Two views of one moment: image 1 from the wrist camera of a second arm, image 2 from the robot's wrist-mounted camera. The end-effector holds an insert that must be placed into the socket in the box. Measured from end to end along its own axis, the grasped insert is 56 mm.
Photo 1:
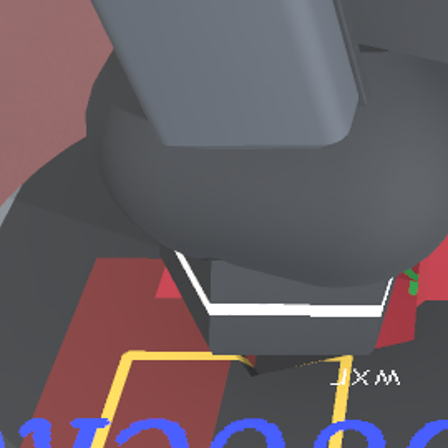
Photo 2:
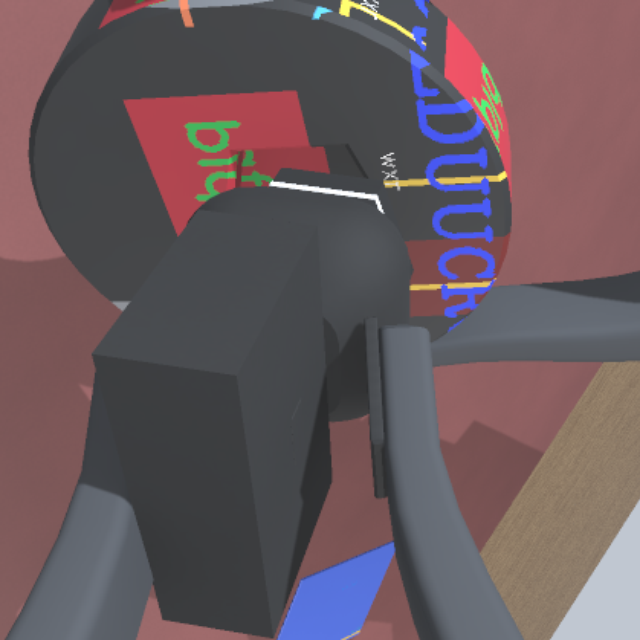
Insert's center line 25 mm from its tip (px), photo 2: x=285, y=335
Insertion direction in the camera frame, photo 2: [0.01, -0.76, 0.64]
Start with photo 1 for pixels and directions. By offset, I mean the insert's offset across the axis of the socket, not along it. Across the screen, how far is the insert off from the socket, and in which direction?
3.1 mm to the left
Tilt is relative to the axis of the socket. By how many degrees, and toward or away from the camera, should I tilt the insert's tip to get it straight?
5 degrees, away from the camera.
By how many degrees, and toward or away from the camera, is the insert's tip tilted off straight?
5 degrees, toward the camera.
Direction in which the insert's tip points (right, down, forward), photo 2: [0.15, -0.64, 0.75]
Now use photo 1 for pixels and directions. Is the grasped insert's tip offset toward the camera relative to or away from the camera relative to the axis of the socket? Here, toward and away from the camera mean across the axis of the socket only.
Toward
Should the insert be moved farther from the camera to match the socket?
Yes
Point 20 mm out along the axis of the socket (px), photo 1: x=292, y=116
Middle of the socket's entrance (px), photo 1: x=315, y=278
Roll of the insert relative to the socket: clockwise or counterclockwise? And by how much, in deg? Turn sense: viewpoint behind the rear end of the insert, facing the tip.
7° clockwise
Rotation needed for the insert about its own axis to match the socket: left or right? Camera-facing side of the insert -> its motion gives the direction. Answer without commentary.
Right
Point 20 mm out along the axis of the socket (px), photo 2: x=286, y=307
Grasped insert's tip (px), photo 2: x=336, y=232
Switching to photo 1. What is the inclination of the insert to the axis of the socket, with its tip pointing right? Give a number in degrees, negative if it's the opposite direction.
-11
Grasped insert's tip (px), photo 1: x=286, y=291
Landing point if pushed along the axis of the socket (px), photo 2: x=338, y=220
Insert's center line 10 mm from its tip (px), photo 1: x=293, y=205
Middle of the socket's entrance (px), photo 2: x=305, y=211
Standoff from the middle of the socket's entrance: 2.7 mm
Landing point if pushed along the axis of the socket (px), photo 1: x=289, y=310
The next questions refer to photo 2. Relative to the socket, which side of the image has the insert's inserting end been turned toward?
Right
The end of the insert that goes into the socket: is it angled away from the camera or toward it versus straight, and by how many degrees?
Away from the camera, 7°
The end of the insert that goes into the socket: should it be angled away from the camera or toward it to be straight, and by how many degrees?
Toward the camera, 7°
